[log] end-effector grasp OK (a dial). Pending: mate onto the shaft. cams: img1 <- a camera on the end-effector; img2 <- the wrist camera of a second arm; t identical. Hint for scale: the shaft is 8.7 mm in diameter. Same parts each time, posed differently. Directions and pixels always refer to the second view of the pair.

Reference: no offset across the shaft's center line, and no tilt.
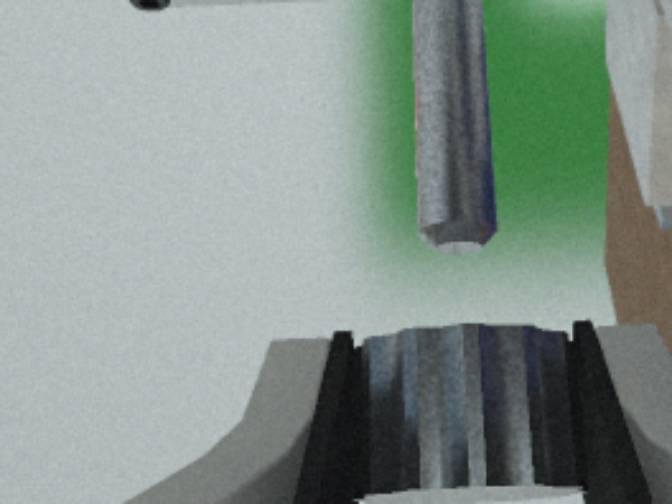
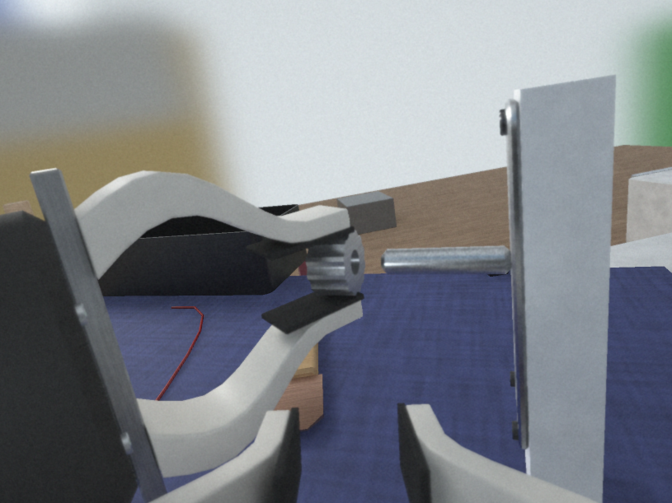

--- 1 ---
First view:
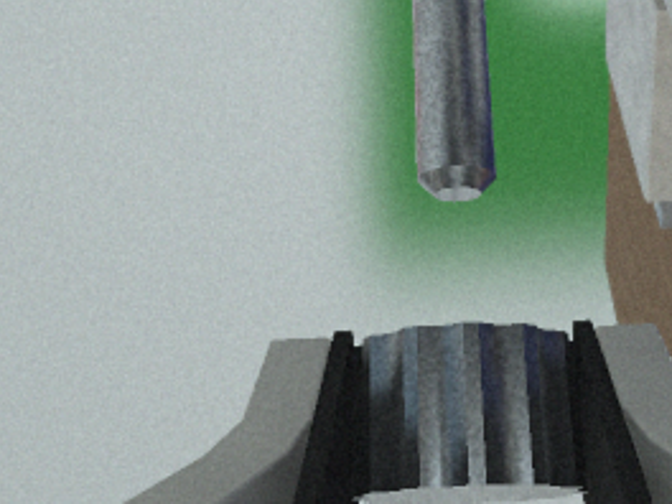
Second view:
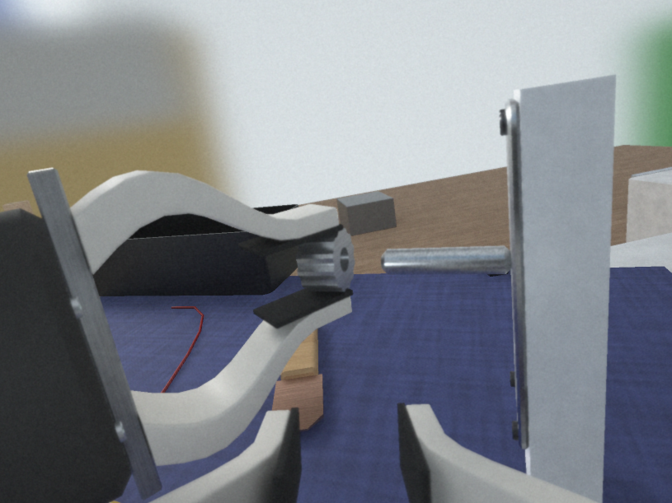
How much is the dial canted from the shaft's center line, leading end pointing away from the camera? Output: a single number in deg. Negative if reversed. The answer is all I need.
1
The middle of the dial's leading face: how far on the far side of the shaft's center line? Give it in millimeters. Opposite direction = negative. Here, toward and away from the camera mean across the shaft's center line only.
2.6
